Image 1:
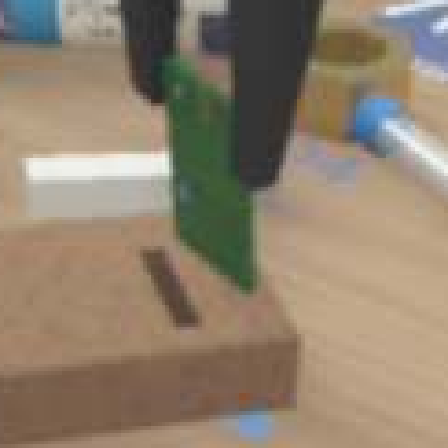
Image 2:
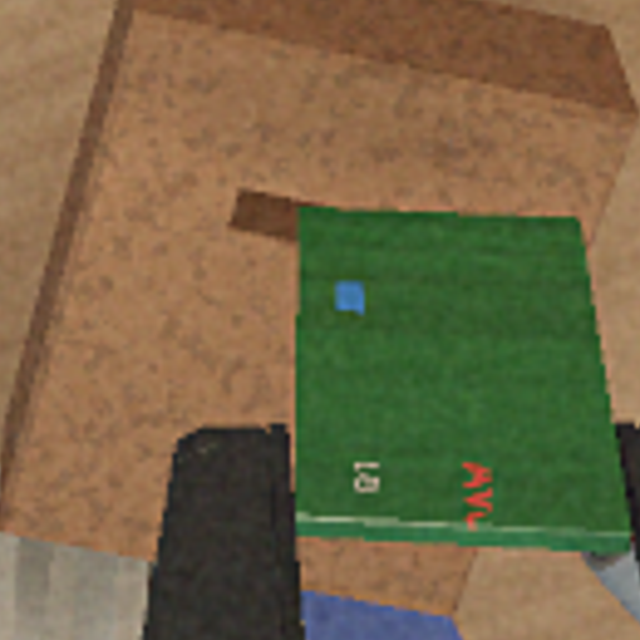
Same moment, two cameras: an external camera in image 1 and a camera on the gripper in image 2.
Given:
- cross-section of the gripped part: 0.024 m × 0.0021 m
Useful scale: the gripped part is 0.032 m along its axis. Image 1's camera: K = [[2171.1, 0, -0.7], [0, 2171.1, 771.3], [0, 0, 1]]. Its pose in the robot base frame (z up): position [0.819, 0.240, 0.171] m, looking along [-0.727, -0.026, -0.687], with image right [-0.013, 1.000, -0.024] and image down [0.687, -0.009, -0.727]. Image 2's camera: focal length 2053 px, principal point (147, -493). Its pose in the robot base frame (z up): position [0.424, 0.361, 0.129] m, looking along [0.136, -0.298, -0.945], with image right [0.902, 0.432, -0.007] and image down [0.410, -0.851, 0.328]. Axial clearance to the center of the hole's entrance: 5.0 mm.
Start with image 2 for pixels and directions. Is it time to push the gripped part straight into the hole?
No. Tilt the gripped part's back end 5° right and 3° towards the camera, pivoting on its leading end. Twist it 14° clockwise, as seen from its back end. Shift the gripped part 5.5 mm left and 5.1 mm away from the camera. Then guide it straight in.
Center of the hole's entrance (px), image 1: (169, 286)
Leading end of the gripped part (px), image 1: (214, 264)
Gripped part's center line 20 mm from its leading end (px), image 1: (208, 152)
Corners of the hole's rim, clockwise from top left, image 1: (138, 249), (162, 246), (202, 325), (177, 328)
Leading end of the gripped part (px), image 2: (437, 220)
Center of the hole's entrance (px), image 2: (376, 239)
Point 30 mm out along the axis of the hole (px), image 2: (416, 503)
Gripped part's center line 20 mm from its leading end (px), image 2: (451, 404)
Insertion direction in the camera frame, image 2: [0.01, -0.33, 0.94]
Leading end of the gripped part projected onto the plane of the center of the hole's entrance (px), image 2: (430, 182)
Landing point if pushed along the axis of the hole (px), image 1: (213, 290)

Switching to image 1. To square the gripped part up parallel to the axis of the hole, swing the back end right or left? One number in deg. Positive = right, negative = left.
5

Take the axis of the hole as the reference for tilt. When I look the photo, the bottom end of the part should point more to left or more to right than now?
left
